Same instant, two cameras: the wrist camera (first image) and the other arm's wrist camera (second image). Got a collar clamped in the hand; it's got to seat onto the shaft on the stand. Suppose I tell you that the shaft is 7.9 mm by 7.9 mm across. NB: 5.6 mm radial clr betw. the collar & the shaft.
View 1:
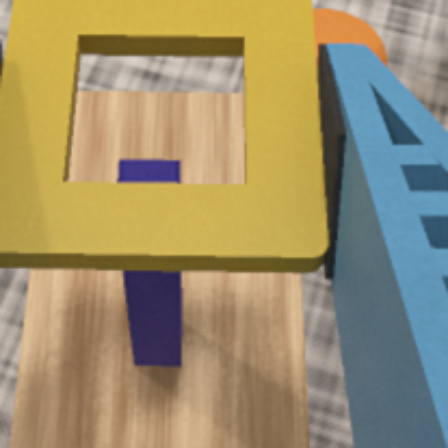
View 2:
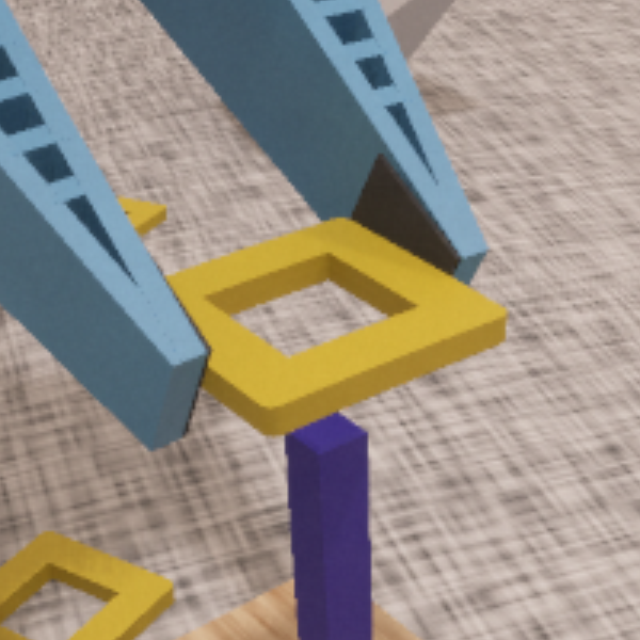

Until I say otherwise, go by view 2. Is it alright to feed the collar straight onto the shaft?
Yes. It's lined up and straight, so guide it straight on.
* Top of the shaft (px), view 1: (148, 184)
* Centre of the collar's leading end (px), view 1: (159, 125)
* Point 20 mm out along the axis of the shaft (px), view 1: (142, 96)
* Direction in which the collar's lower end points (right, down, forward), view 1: [0.00, 0.60, 0.80]
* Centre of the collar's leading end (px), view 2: (309, 330)
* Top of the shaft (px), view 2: (325, 426)
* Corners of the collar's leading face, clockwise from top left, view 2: (117, 324), (342, 242), (511, 342), (269, 442)
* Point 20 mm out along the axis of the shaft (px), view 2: (322, 290)
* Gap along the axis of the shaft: 15 mm
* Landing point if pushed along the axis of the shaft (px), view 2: (313, 429)
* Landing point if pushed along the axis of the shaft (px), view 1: (161, 188)
